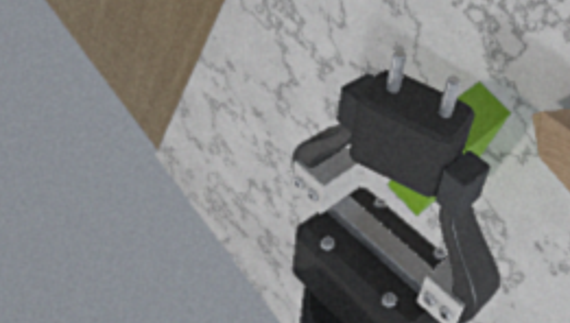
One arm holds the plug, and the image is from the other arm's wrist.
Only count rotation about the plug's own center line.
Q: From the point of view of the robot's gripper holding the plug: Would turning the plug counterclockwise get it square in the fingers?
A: Yes
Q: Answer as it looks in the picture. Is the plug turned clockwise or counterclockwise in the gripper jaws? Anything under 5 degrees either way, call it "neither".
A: Counterclockwise
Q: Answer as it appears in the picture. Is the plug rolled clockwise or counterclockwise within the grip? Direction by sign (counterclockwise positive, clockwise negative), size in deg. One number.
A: 15
